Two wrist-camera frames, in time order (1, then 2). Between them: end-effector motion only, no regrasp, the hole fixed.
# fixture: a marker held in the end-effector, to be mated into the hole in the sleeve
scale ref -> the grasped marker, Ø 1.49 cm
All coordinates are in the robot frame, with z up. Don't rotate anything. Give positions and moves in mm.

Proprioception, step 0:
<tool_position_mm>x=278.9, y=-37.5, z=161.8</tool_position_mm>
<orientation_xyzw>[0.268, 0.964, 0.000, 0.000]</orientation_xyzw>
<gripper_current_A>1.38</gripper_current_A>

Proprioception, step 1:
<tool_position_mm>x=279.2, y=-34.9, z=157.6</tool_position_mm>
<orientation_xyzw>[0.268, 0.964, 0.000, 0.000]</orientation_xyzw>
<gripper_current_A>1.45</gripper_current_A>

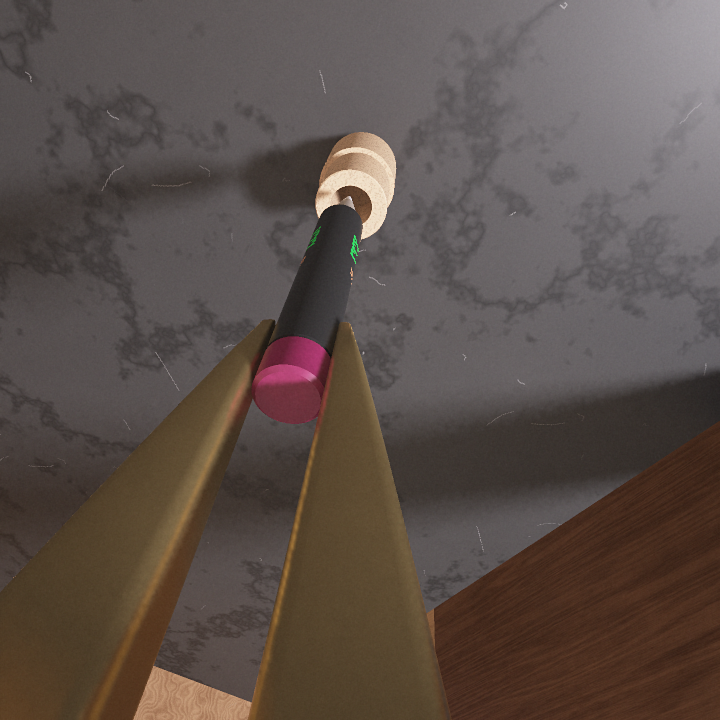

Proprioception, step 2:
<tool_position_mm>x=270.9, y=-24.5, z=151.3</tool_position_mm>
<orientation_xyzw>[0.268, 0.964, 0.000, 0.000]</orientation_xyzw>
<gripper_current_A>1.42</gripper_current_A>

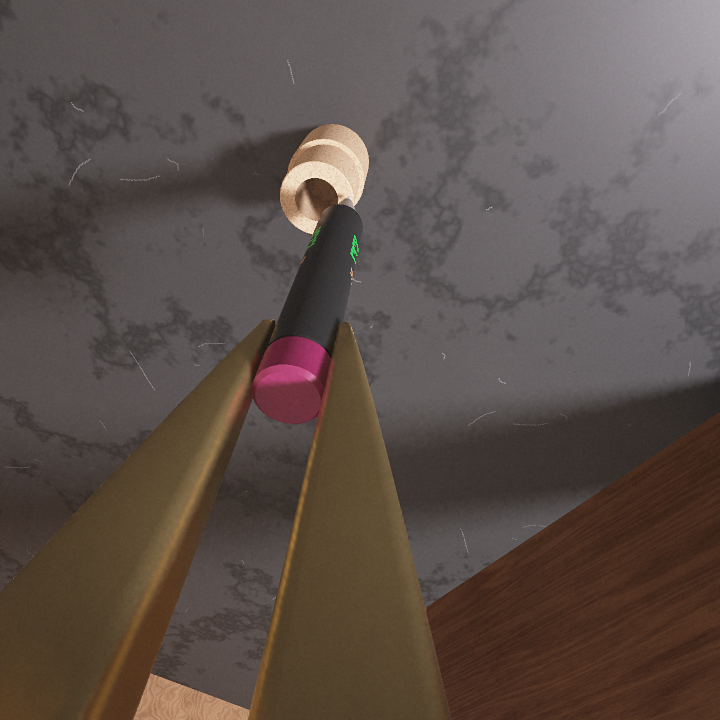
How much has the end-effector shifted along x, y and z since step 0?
x=-8.0, y=13.0, z=-10.5
